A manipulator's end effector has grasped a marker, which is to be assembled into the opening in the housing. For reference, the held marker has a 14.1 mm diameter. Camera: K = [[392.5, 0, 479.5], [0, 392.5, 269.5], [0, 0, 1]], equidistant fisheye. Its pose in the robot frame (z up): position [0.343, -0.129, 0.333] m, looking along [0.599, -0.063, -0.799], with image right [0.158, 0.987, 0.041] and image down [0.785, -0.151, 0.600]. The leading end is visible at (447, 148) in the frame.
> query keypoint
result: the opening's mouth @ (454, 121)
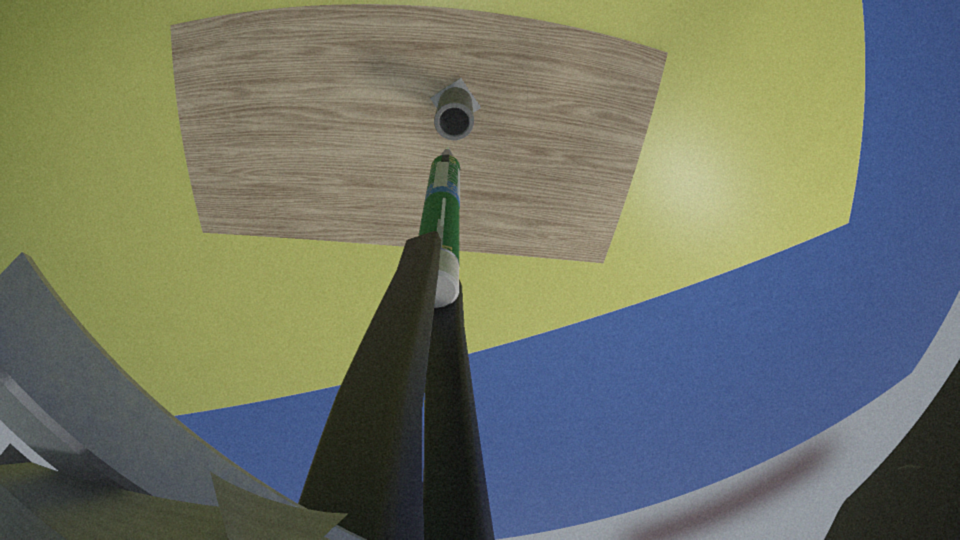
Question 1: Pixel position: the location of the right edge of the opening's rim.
(468, 123)
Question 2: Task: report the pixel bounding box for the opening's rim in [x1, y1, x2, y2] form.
[439, 107, 468, 135]
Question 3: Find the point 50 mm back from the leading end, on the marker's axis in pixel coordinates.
(443, 186)
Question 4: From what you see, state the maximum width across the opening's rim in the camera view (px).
30 px
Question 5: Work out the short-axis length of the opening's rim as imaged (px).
28 px
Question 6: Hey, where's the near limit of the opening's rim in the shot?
(455, 107)
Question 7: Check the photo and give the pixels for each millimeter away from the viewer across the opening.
1.4
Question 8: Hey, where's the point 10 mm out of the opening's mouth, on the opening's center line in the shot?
(453, 125)
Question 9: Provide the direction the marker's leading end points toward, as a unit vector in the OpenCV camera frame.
[-0.04, -0.60, 0.80]
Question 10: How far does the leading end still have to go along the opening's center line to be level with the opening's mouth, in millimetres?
Can't tell exactly from this far: roughly 36 to 65 mm. A closer look would settle it.
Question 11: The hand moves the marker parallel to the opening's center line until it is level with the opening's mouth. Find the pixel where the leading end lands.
(450, 119)
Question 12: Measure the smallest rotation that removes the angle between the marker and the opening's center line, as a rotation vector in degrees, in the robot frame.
[0, 0, 0]
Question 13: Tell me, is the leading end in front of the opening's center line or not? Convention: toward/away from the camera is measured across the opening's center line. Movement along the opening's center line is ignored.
Yes
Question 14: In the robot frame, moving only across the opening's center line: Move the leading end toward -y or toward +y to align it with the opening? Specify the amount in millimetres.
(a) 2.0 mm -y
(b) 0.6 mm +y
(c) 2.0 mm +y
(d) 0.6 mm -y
c
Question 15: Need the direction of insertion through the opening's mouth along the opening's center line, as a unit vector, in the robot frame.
[0.00, 0.00, -1.00]
